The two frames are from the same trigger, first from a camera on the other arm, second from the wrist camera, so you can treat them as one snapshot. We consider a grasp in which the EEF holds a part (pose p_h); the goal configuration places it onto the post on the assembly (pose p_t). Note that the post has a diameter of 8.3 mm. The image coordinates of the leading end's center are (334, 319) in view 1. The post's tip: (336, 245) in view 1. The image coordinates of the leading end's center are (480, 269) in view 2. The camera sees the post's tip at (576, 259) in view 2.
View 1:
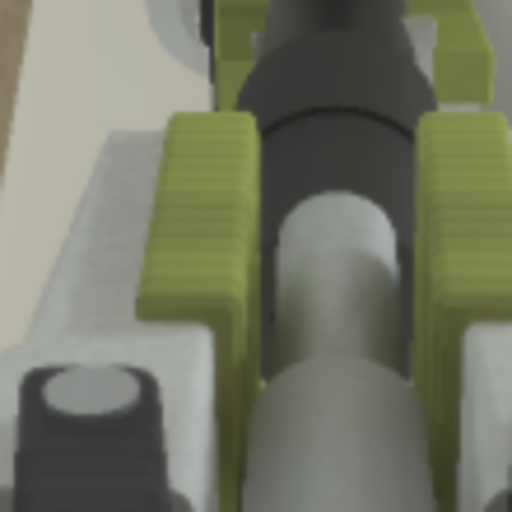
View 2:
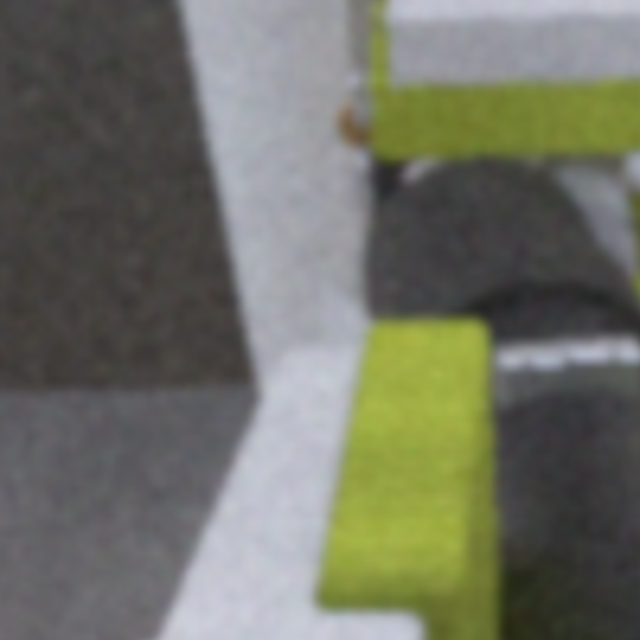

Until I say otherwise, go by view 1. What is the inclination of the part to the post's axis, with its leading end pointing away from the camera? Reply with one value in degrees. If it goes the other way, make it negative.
6
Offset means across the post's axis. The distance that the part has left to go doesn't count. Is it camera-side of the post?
No.
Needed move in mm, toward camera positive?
6 mm
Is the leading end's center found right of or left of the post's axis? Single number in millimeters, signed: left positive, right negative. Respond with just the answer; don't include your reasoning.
0
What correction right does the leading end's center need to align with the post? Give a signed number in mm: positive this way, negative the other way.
0
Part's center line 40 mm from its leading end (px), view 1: (337, 59)
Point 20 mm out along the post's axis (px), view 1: (336, 130)
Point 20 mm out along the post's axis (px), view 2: (593, 364)
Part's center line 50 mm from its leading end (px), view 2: (603, 575)
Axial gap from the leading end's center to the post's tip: 1 mm
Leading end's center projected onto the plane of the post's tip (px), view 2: (479, 265)
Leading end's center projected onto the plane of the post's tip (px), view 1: (334, 325)
